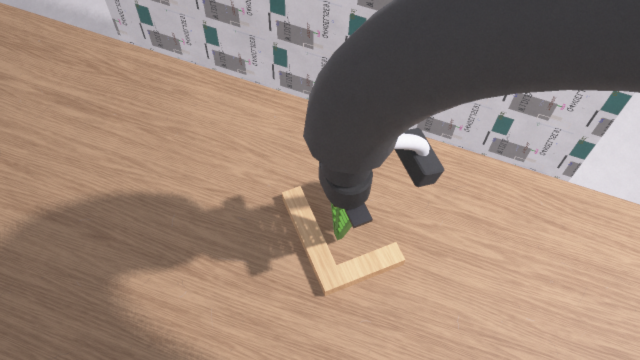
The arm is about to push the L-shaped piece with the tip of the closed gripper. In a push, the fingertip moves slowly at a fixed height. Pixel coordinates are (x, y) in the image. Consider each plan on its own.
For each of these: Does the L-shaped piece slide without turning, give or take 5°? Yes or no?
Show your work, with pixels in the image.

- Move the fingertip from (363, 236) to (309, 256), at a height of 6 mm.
Center of mass: (332, 248)
Looking along the push, its line passes 1 mm right of the center of mass.
That leaves almost no lever to turn it.
Answer: Yes

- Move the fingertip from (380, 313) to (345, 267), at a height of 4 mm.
Center of mass: (332, 248)
The line of the push goes through the center of mass.
That leaves almost no lever to turn it.
Answer: Yes

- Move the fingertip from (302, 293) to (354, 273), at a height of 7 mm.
Center of mass: (332, 248)
Looking along the push, its line passes 35 mm right of the center of mass.
Pushing on the right turns it counterclockwise.
Answer: No

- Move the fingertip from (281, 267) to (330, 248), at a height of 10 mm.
Center of mass: (332, 248)
The line of the push goes through the center of mass.
That leaves almost no lever to turn it.
Answer: Yes

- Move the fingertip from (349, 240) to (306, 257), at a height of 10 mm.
Center of mass: (332, 248)
The line of the push goes through the center of mass.
That leaves almost no lever to turn it.
Answer: Yes

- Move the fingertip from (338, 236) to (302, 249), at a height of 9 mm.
Center of mass: (332, 248)
Looking along the push, its line passes 11 mm right of the center of mass.
Pushing on the right turns it counterclockwise.
Answer: No
